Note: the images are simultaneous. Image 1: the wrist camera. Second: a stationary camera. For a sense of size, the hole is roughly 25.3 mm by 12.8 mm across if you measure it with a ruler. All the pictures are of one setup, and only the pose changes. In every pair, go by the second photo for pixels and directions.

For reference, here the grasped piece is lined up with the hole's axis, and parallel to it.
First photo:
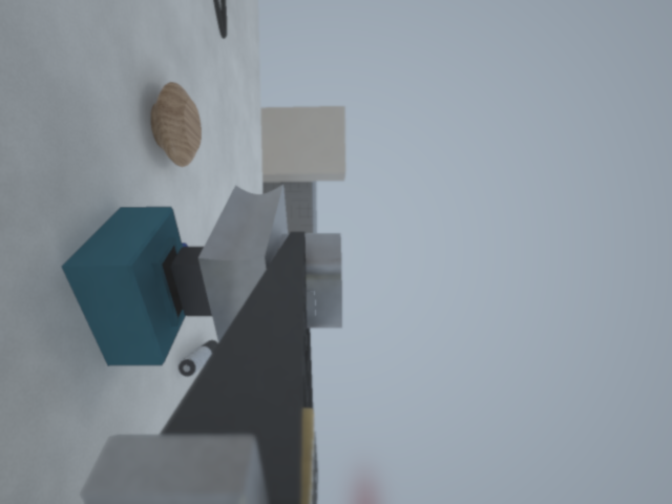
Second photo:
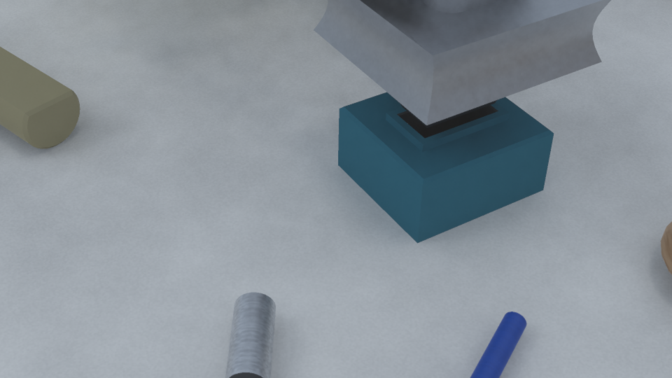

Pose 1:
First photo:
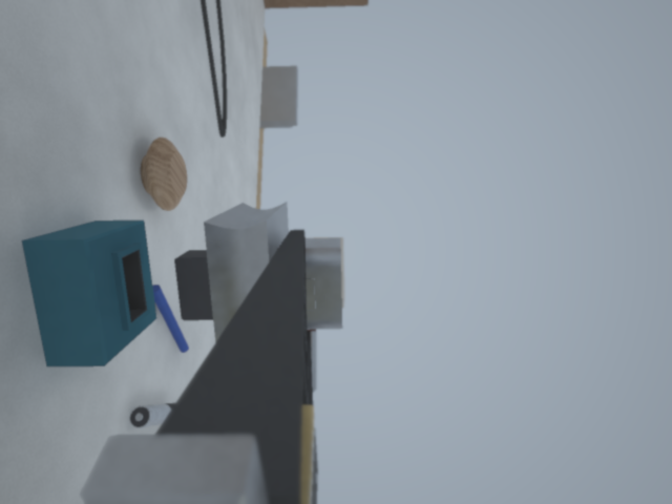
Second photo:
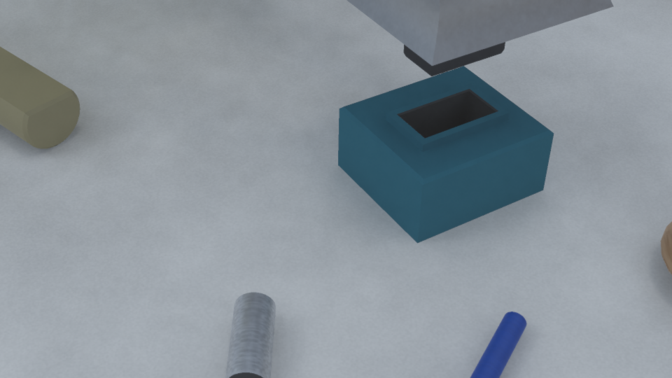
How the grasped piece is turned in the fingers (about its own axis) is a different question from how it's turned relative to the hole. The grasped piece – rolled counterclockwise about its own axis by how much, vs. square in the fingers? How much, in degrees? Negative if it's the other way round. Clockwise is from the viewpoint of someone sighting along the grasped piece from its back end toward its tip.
-19.5
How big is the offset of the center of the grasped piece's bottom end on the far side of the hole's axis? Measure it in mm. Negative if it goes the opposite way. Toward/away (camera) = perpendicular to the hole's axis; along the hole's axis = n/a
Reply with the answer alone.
0
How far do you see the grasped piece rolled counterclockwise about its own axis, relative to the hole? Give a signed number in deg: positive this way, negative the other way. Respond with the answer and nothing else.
0.0
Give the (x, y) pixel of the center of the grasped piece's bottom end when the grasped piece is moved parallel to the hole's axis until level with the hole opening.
(447, 112)

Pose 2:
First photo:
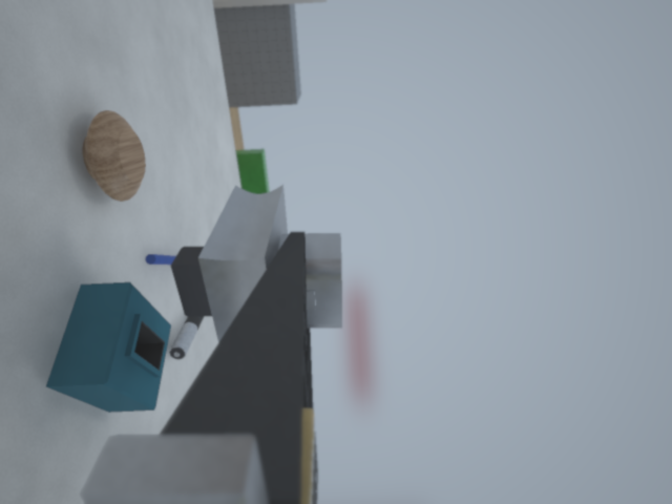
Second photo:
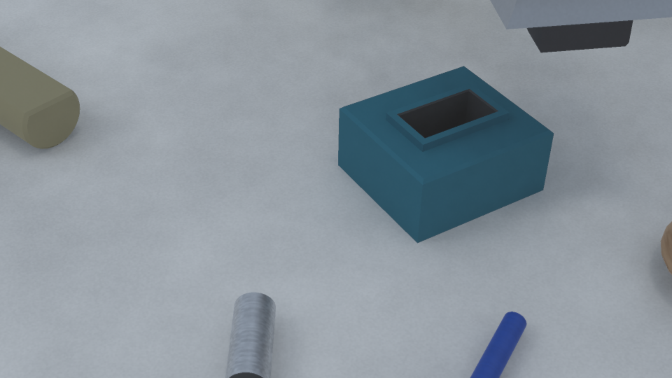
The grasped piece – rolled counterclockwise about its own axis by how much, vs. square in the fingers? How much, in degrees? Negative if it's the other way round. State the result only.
0.0
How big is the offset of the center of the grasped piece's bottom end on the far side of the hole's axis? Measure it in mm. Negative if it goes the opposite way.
11
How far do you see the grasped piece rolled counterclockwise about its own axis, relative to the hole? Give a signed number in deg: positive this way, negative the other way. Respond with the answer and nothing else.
-24.5
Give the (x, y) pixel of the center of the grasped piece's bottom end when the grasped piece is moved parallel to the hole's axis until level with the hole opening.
(563, 105)

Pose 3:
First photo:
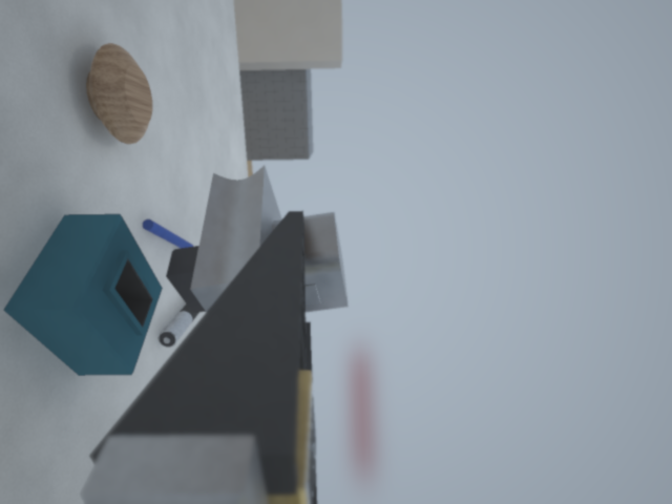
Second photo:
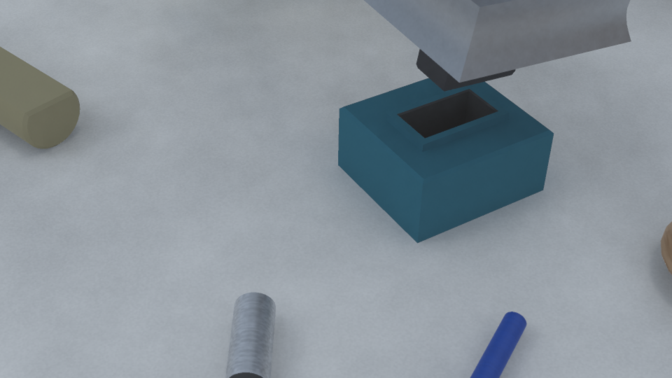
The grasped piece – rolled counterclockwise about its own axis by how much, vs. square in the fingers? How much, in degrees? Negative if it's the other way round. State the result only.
16.3
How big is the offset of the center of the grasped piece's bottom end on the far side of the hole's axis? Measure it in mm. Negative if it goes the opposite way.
-4
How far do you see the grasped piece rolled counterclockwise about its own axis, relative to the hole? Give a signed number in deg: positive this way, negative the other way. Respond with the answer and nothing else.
0.7
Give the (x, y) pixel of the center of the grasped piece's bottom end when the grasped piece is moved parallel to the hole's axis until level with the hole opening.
(459, 121)

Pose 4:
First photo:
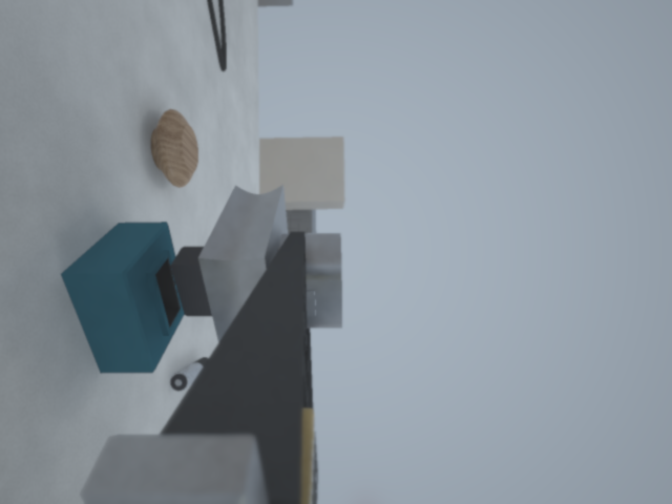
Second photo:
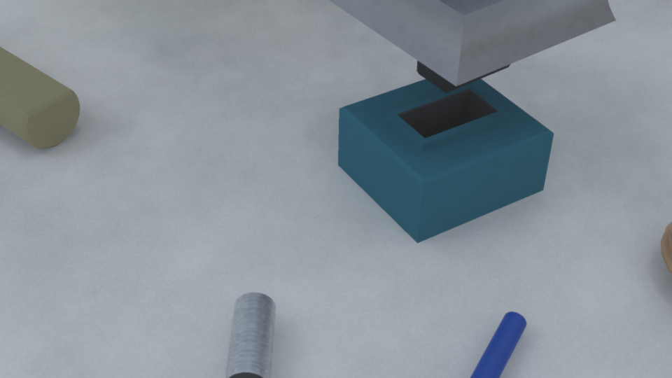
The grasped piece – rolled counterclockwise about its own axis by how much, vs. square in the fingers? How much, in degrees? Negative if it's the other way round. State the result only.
0.0
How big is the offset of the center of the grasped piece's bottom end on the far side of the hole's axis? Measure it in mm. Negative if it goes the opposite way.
9
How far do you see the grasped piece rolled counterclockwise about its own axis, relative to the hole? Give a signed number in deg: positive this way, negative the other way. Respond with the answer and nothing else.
4.1
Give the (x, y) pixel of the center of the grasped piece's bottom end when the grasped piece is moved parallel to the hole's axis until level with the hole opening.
(460, 96)

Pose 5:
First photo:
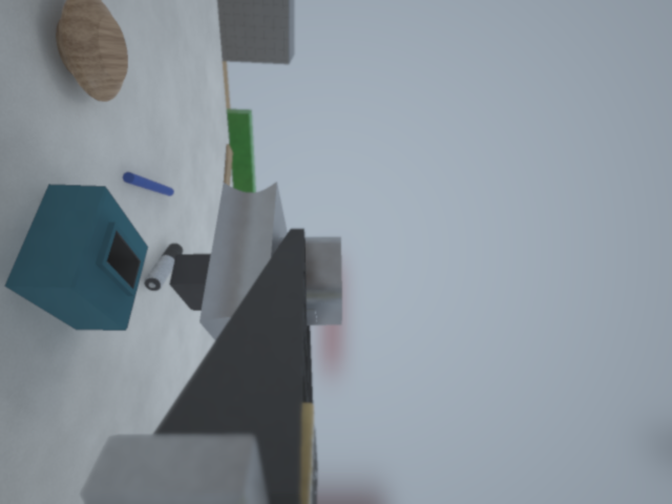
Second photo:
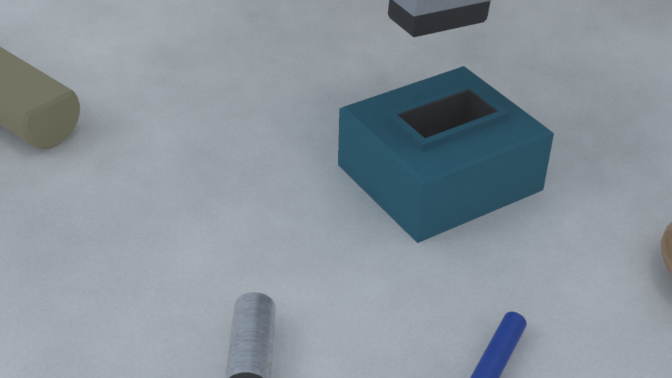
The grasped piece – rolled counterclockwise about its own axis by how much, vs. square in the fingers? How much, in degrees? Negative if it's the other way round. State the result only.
26.7
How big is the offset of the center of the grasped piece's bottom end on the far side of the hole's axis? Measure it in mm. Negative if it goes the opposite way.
8
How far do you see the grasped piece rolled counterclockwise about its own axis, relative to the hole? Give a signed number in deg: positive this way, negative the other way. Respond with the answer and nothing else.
-1.7
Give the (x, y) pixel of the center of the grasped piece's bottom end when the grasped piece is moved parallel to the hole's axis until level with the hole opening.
(430, 95)
